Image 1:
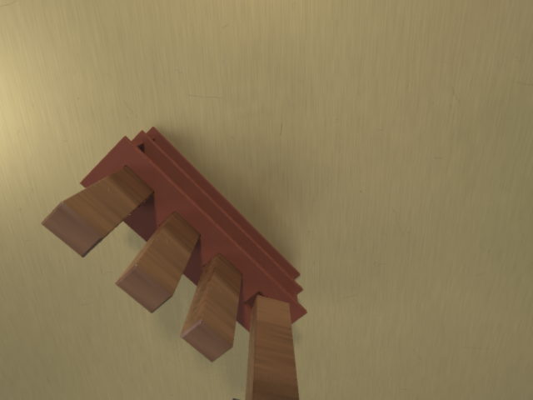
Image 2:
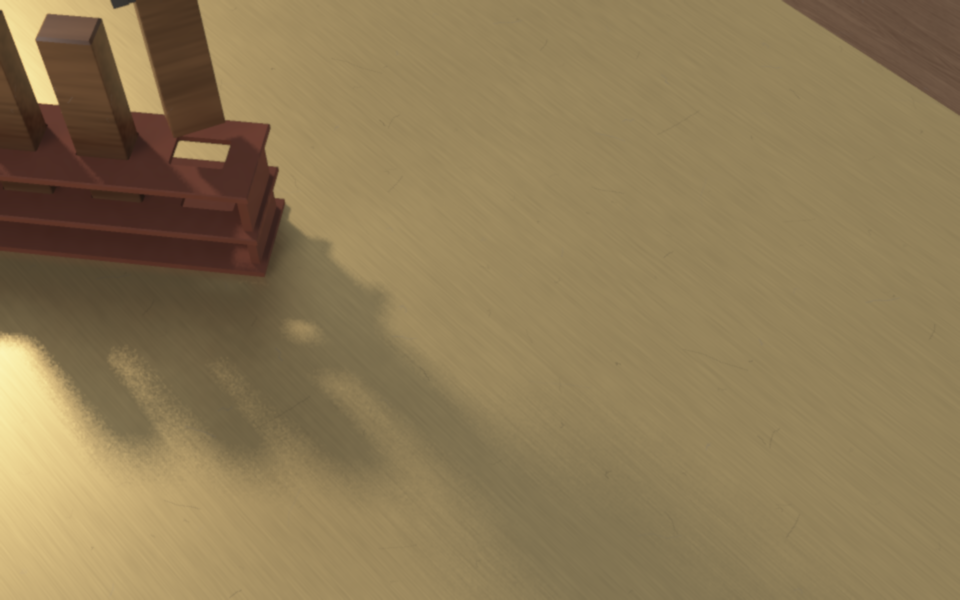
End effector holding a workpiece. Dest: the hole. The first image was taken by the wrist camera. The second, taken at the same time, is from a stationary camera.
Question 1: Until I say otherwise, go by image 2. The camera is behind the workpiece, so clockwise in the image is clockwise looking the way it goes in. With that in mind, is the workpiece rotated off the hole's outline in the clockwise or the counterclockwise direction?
It's rotated off in the counterclockwise direction.
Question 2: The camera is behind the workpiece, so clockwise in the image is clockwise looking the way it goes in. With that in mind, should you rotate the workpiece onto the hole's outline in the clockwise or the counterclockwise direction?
Rotate it in the clockwise direction.
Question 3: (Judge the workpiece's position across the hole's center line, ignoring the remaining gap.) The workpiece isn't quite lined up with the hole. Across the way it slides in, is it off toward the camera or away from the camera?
away
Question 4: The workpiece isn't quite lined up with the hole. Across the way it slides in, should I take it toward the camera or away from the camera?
toward
